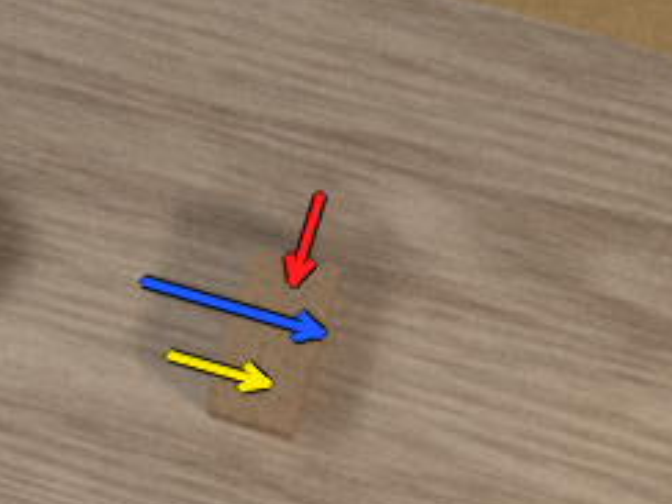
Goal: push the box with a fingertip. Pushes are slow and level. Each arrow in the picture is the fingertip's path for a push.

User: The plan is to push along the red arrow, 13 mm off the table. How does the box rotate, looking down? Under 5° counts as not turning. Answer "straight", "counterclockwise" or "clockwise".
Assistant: straight
